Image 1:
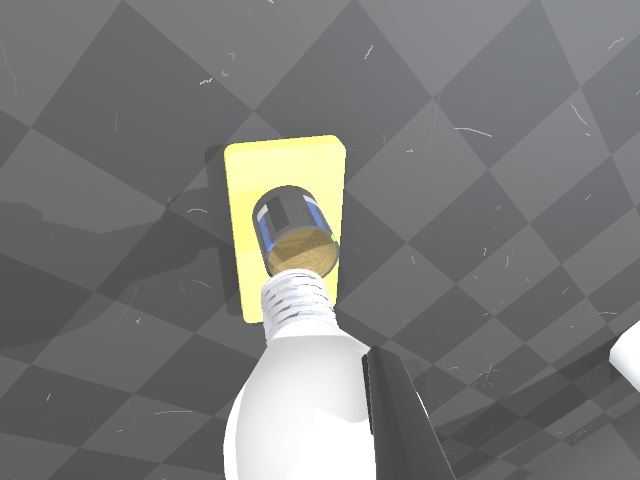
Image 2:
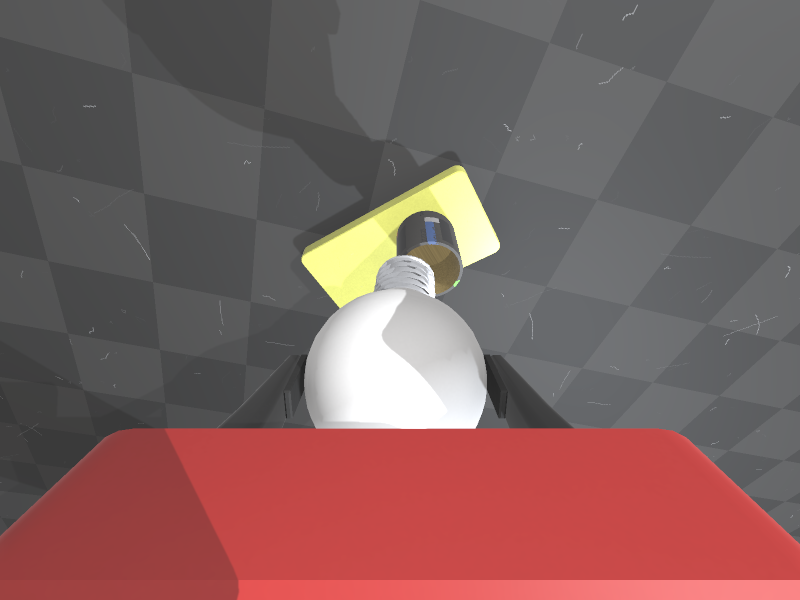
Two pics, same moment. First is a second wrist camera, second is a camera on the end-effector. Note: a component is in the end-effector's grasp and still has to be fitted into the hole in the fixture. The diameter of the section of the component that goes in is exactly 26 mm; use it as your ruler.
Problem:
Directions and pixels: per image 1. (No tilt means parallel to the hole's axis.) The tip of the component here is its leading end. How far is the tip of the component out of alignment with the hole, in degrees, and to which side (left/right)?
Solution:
4 degrees, right

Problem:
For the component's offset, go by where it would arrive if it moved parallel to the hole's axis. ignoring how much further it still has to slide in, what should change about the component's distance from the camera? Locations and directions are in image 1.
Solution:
make it closer

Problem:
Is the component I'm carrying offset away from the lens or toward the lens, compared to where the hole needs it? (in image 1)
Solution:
It's offset away from the lens.

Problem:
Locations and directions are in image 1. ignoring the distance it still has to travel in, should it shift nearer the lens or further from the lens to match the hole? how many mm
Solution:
nearer the lens, 7.5 mm

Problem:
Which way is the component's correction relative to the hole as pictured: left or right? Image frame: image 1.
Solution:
Right

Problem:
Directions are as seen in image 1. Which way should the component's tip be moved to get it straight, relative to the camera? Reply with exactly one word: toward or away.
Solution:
away
